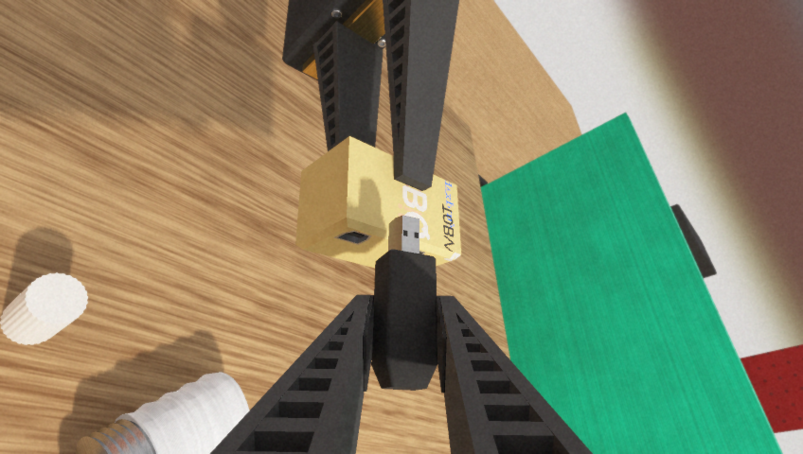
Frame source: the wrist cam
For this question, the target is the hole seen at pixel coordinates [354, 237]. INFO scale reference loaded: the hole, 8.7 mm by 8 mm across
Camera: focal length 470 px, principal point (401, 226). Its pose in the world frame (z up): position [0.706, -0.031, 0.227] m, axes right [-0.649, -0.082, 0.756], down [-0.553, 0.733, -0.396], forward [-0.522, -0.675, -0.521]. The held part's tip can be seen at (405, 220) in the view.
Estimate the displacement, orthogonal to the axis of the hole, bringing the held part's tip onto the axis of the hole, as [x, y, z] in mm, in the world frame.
[-0.6, -3.9, -23.4]

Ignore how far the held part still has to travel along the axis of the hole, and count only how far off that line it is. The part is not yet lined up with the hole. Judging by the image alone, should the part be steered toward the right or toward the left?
Toward the left

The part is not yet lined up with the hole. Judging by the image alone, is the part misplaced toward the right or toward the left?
Toward the right

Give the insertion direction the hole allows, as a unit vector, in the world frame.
[0.31, -0.94, 0.15]
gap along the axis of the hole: 1.6 mm
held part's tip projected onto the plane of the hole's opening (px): (405, 216)
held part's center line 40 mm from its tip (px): (404, 357)

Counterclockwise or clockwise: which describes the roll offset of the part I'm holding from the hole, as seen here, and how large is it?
Counterclockwise, 17.2°.

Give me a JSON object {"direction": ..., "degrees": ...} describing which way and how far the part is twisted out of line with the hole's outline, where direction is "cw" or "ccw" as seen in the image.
{"direction": "ccw", "degrees": 17.2}

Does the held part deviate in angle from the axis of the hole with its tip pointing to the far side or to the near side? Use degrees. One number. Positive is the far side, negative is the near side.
+0.4
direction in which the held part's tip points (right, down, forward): [0.01, -0.92, 0.40]
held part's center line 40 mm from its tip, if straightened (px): (408, 357)

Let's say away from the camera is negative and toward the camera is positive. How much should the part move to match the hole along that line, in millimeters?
-17.3 mm

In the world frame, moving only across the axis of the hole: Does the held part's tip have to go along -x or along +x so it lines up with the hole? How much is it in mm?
-x, 0.6 mm
